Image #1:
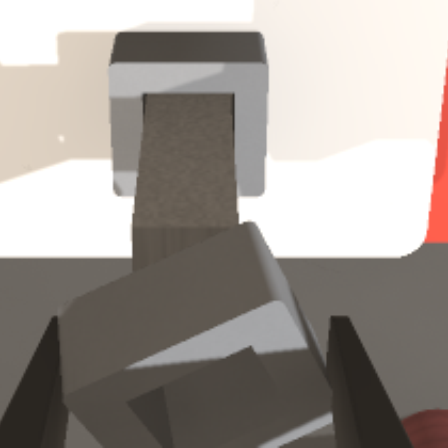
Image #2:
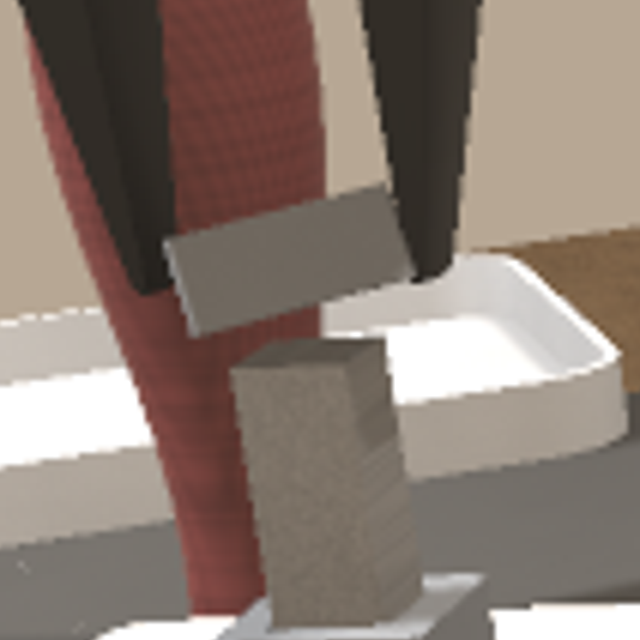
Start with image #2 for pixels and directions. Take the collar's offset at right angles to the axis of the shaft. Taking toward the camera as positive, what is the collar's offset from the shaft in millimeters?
-5 mm

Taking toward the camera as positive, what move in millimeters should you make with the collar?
5 mm

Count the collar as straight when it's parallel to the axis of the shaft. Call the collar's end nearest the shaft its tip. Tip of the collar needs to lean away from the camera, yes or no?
Yes

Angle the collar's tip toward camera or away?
away

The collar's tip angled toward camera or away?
toward

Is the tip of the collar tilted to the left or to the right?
The tip is tilted to the right.

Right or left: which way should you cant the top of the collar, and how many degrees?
Right, 8 degrees

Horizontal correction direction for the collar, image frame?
left
